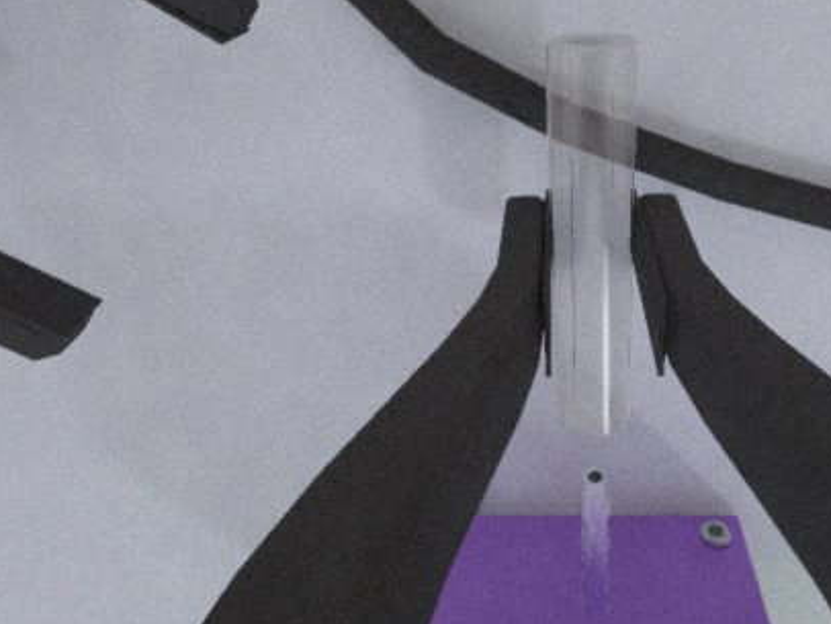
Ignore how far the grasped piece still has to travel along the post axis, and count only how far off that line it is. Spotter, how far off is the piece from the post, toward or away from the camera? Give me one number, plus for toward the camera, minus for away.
+4 mm
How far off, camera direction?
4 mm too close to the camera.
